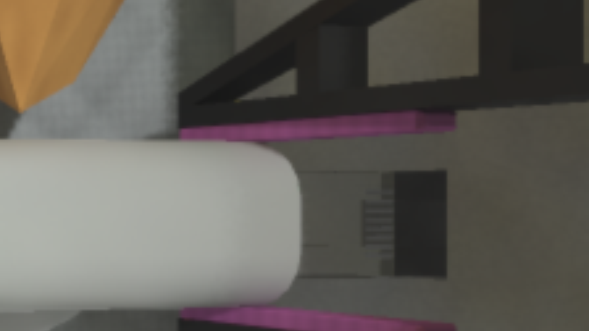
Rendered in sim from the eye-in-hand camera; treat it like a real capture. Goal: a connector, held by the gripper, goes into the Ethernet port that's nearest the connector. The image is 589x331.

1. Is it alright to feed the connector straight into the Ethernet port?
Yes. It's lined up and straight, so slide it straight in.

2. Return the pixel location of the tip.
(365, 223)

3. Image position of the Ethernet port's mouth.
(412, 224)

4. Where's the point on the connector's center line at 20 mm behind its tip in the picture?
(210, 224)

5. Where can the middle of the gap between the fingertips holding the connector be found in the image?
(193, 223)

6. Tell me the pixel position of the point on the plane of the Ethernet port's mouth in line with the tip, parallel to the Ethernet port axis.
(413, 223)

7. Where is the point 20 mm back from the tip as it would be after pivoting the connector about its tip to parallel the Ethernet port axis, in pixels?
(210, 223)

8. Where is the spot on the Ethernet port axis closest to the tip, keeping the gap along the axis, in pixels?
(364, 224)
